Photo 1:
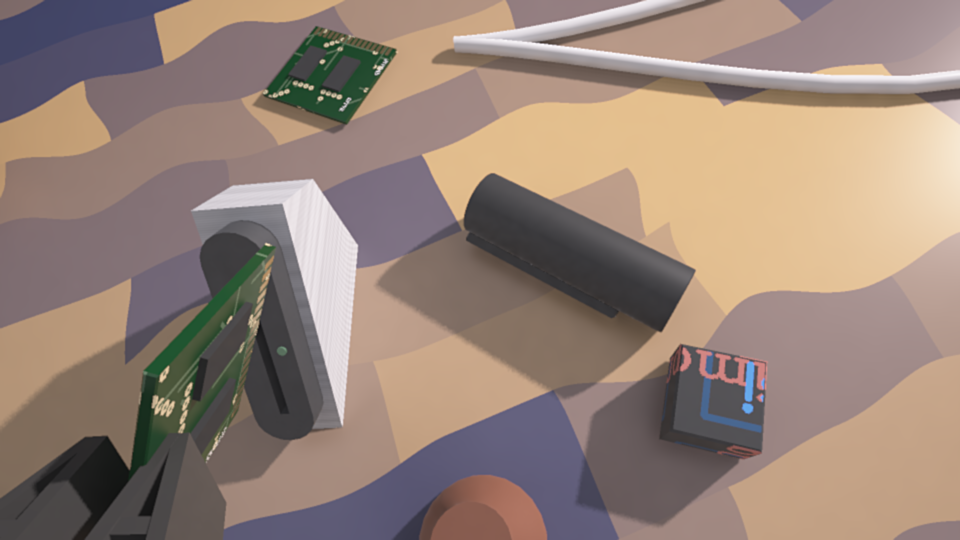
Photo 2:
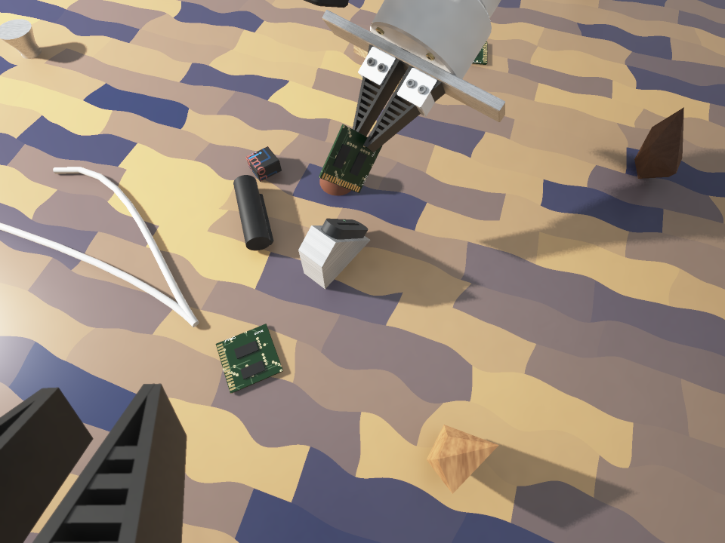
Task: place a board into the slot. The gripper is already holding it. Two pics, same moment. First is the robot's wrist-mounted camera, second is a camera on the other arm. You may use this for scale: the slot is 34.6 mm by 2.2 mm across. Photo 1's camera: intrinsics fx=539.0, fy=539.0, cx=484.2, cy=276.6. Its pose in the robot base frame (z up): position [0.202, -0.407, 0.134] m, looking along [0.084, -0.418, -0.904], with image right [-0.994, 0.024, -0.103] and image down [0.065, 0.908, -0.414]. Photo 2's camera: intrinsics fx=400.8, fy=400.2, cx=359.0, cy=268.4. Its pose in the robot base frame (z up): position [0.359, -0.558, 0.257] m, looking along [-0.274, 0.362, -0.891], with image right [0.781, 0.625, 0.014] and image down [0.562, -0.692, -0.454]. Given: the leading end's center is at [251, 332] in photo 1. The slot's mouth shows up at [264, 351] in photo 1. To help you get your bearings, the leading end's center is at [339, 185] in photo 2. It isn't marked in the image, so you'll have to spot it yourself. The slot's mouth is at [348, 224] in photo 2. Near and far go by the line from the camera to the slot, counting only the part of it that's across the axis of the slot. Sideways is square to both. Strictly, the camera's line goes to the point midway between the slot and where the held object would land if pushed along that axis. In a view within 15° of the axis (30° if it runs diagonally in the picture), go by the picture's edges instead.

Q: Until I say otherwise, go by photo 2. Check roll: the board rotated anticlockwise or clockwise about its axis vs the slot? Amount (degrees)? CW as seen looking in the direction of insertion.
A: clockwise, 26°

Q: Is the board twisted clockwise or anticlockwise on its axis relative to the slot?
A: clockwise

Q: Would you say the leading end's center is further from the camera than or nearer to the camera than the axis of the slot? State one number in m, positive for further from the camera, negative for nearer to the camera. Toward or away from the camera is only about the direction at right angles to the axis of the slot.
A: -0.011

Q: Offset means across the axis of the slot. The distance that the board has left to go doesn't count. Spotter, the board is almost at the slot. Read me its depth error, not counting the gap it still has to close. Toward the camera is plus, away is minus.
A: +11 mm

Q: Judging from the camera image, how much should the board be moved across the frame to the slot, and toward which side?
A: 17 mm toward the right

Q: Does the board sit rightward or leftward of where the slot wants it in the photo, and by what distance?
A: Leftward, 17 mm

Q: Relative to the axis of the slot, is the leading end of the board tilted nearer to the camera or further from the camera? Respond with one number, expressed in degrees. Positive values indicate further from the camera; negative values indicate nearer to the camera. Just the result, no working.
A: -1

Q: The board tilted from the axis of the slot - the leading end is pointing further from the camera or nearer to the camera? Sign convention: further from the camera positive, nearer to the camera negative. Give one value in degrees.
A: -1

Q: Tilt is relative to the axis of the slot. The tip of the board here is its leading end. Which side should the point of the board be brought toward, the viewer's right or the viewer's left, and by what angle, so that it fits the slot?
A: The viewer's left, 3°

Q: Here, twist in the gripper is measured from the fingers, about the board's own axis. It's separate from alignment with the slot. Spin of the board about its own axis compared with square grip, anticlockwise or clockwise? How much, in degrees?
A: clockwise, 26°
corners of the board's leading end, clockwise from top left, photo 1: [266, 242], [276, 246], [238, 410], [229, 407]
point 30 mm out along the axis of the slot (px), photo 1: [191, 450]
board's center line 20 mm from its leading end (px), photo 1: [194, 410]
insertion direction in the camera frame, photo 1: [0.05, -0.43, 0.90]
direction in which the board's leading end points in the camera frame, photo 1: [-0.01, -0.43, 0.90]
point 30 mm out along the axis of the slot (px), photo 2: [370, 185]
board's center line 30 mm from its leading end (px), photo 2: [360, 141]
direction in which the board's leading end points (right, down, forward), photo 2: [-0.44, 0.85, 0.28]
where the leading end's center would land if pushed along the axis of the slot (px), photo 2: [324, 214]
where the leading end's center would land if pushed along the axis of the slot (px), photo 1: [297, 277]

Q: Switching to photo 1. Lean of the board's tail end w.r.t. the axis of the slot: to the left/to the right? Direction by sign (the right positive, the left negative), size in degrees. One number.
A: 2

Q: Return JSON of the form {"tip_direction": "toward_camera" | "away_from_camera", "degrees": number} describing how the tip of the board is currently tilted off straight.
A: {"tip_direction": "away_from_camera", "degrees": 2}

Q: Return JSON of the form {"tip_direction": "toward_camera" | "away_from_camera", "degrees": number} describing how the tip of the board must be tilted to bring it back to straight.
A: {"tip_direction": "toward_camera", "degrees": 2}
